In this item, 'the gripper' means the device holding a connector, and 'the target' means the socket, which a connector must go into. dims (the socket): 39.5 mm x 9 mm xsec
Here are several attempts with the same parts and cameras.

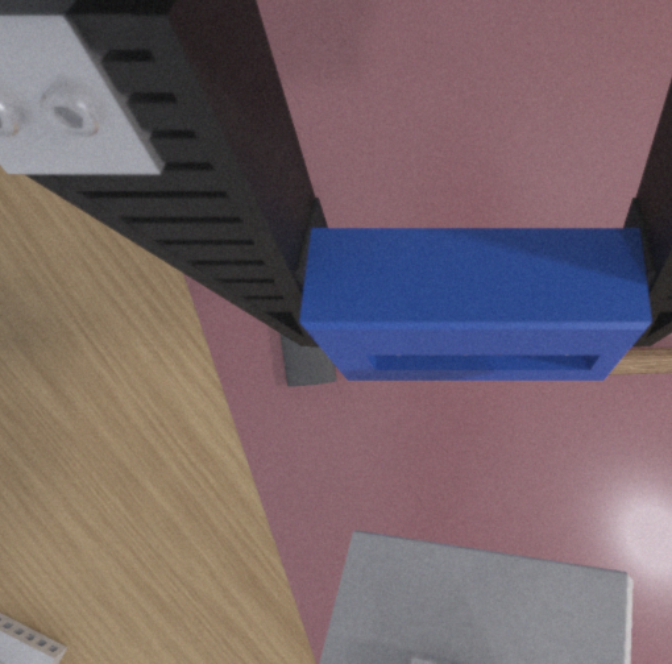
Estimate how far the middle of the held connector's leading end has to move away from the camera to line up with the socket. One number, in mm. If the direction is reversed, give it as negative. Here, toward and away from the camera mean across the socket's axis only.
8.2
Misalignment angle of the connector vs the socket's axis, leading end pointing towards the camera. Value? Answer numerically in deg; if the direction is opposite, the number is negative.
-5
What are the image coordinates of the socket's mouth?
(483,362)
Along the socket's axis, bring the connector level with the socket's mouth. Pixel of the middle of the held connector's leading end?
(485,347)
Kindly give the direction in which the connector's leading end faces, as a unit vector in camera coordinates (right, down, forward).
[0.17, -0.88, 0.44]

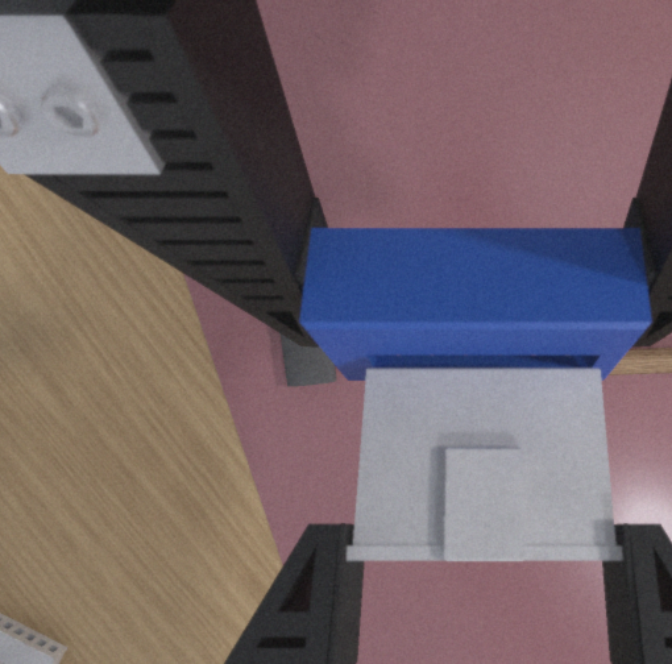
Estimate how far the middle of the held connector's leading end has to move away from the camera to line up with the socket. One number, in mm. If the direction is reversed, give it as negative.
0.0
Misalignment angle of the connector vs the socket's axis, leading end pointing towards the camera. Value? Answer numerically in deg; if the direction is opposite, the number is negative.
0
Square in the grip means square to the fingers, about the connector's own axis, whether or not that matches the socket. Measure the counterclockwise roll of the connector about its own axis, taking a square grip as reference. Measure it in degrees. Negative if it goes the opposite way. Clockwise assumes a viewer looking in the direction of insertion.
0
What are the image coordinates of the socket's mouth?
(483,362)
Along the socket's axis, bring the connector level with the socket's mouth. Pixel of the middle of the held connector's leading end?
(483,362)
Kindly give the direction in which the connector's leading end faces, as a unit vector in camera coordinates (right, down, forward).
[0.00, -0.93, 0.36]

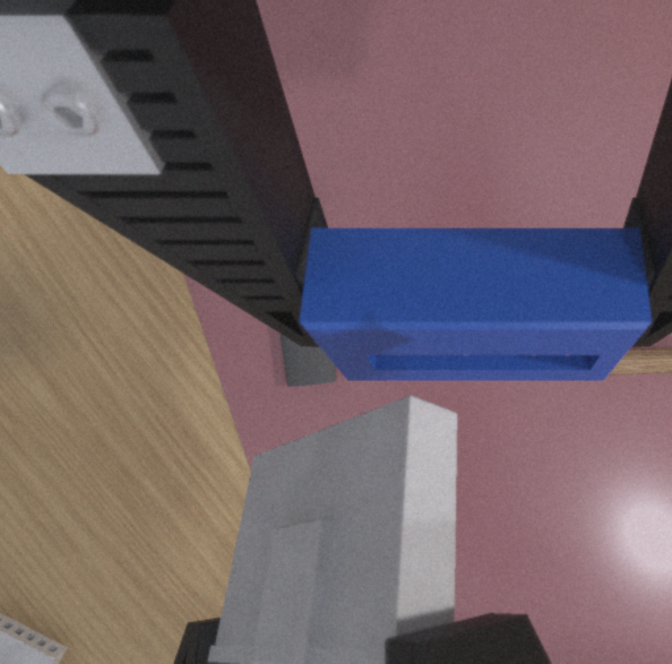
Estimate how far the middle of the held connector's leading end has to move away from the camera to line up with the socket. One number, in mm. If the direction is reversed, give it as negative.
5.6
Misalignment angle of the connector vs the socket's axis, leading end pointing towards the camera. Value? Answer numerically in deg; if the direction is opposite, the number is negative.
-8
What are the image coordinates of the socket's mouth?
(483,362)
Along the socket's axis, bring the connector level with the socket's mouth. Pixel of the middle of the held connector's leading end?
(352,347)
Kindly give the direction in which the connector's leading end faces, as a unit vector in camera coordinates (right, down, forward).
[0.00, -0.87, 0.49]

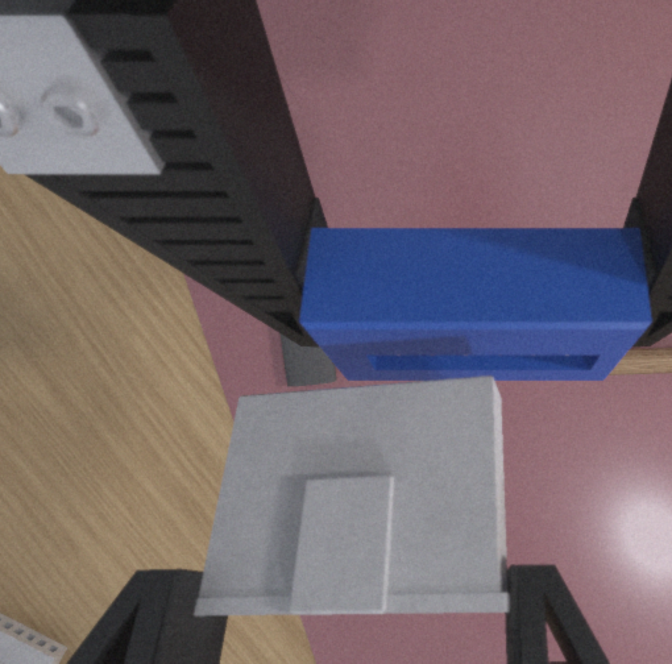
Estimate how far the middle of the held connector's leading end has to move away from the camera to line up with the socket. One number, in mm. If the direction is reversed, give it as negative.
7.9
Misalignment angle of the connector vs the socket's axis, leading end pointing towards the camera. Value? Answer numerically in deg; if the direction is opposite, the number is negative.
-6
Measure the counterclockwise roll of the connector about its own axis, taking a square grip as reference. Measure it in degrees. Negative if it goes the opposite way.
10
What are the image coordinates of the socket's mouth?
(483,362)
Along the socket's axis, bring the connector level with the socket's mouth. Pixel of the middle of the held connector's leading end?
(375,344)
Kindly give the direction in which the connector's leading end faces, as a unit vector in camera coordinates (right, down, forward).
[-0.01, -0.89, 0.46]

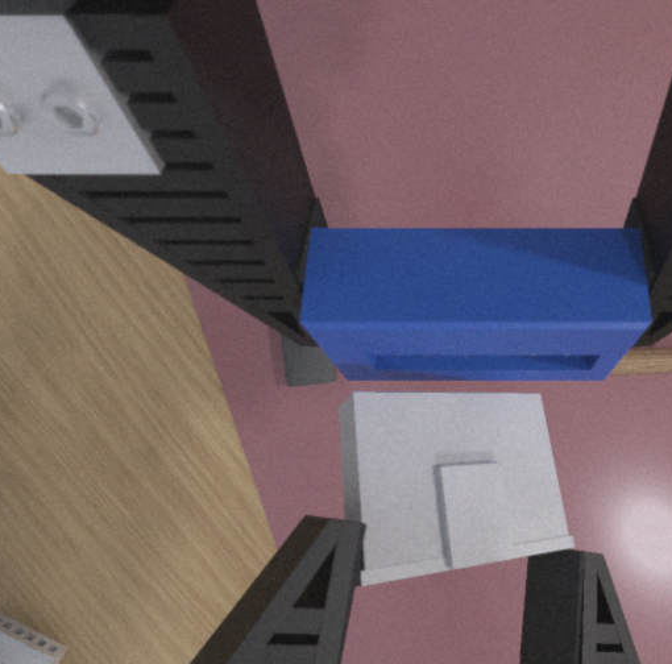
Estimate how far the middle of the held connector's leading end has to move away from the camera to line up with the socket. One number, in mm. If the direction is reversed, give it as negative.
-10.3
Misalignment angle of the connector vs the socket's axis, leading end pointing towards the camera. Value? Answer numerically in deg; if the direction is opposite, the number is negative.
-1
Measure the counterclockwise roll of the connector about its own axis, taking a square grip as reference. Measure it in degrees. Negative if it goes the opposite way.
1
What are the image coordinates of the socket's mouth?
(483,362)
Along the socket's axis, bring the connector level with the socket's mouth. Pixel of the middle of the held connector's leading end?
(446,378)
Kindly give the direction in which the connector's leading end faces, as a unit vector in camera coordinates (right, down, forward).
[-0.15, -0.92, 0.37]

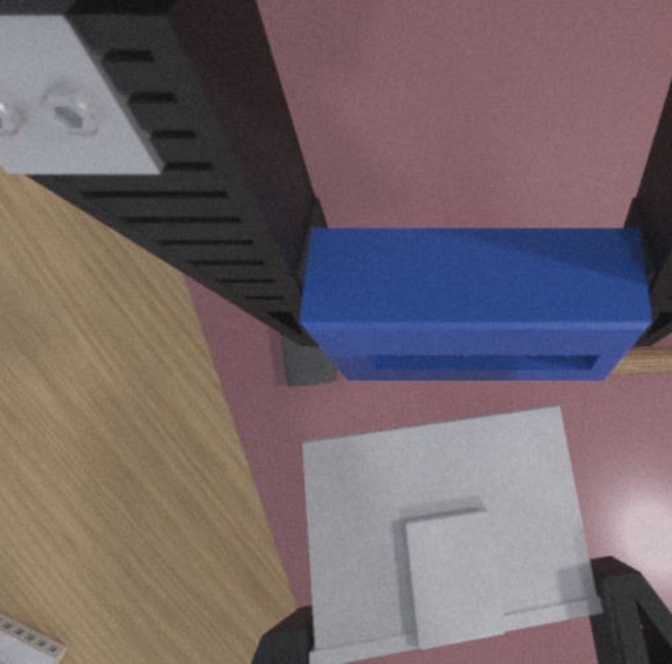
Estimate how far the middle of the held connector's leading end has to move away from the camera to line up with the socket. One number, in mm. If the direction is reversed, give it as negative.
5.0
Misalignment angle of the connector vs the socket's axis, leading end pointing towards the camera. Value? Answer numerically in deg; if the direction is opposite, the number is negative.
5
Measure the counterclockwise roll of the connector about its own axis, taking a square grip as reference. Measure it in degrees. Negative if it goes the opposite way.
-4
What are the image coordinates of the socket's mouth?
(483,362)
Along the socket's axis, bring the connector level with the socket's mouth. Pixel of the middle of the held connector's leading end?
(436,353)
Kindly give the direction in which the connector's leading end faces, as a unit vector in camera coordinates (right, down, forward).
[-0.15, -0.95, 0.26]
